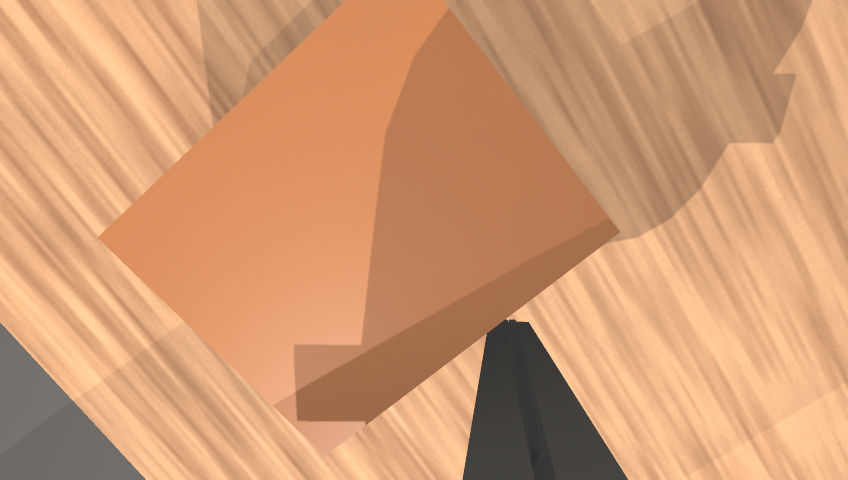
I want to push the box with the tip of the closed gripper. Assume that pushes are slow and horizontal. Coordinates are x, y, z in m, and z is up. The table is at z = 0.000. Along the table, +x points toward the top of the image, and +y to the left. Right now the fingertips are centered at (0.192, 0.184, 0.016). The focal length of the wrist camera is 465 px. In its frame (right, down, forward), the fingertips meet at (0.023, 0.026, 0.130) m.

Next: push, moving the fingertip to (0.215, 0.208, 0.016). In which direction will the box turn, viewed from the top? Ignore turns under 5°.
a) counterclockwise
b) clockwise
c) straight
c

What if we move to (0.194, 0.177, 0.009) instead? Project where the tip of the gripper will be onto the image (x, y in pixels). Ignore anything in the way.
(528, 319)
